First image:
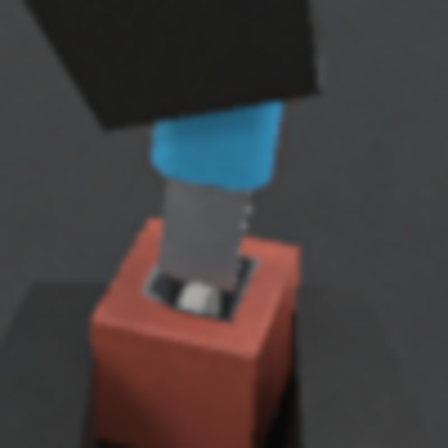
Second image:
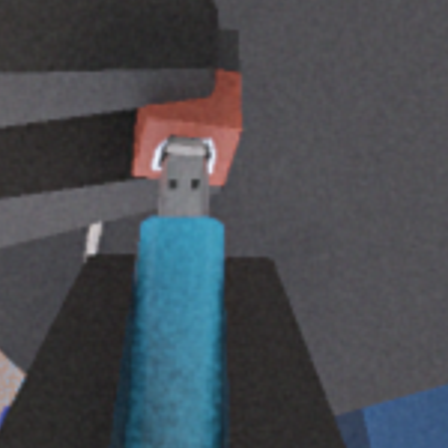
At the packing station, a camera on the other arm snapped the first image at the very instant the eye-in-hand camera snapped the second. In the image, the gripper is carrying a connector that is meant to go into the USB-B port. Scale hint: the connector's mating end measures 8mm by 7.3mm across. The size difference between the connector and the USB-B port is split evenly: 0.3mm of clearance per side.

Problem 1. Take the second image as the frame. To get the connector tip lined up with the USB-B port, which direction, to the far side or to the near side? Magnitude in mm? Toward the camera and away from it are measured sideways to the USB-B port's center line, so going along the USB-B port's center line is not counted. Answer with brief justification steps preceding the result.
The second image: tip at (185, 166), USB-B port at (185, 154)
The first image: tip at (199, 258), USB-B port at (199, 280)
Let g be the gap along the axis, d the offset away from the second image's camera, and s the offset to the right in the second image
s ≈ 0.0 mm
In the second image it looks 1.9 mm out along the axis: 0.78 g + 0.63 d = 1.9
In the first image it looks 0.0 mm across the axis (right is positive): 0.99 d + 0.12 s = 0.0
Solving: g = 2.4 mm, d = 0.0 mm
Answer: 0.0 mm
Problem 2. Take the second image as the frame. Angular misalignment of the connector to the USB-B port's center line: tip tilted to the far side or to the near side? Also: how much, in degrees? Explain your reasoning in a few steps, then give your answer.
If it were straight, the connector would be seen about 52° from end-on
It's seen about 57° from end-on
Its tail end leans 57 - 52 = 5° to the far side, so its tip points to the near side
Answer: Near side, 5°
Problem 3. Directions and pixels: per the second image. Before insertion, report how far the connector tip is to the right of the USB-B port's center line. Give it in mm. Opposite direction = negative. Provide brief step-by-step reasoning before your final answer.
Tip at (185, 166), USB-B port at (185, 154)
Gap along the axis ≈ 2.4 mm
Pushed straight in, it lands at (185, 154)
Its miss has a component of 0.2 px left
Scale that way ≈ 5.96 px/mm
Offset = 0.2 / 5.96 = 0.0 mm
Answer: 0.0
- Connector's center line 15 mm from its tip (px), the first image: (220, 117)
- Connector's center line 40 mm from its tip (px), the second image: (174, 419)
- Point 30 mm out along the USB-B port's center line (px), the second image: (181, 321)
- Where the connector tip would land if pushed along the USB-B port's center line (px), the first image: (199, 280)
